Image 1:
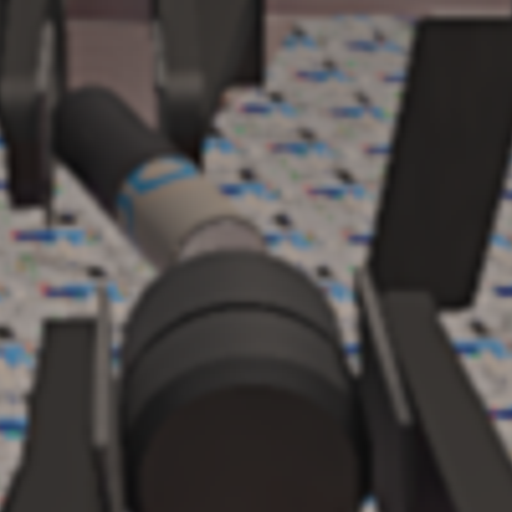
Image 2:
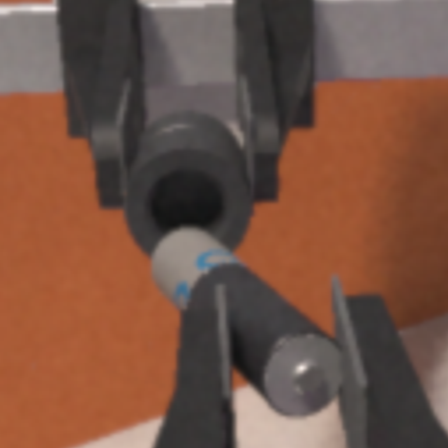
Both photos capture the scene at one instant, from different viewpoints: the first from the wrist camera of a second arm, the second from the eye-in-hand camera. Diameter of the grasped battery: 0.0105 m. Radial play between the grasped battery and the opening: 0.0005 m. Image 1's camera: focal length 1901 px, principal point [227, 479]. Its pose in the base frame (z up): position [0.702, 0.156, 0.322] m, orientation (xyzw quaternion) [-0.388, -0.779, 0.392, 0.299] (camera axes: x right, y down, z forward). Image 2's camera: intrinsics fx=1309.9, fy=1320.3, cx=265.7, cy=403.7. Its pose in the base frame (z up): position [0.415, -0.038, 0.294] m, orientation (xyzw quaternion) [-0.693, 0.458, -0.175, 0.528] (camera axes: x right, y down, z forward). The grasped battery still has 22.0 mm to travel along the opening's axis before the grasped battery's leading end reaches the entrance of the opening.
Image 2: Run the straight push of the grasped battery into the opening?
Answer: No. Tilt the grasped battery's rear end 18° left and 4° away from the camera, pivoting on its leading end. Then push it straight in.
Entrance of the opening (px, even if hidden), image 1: [231, 354]
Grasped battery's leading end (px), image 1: [221, 267]
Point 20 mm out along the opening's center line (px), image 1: [220, 270]
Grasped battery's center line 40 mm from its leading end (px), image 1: [97, 138]
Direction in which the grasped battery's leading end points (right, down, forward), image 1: [0.36, 0.46, -0.81]
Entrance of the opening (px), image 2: [188, 211]
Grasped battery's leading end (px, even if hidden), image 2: [186, 264]
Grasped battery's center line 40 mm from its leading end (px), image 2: [291, 363]
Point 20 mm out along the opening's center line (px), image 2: [187, 256]
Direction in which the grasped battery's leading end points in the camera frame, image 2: [-0.35, -0.37, 0.86]
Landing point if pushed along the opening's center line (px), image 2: [186, 213]
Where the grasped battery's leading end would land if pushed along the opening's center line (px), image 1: [234, 359]

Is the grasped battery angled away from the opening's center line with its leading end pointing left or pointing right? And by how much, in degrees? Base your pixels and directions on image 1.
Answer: Right, 18°
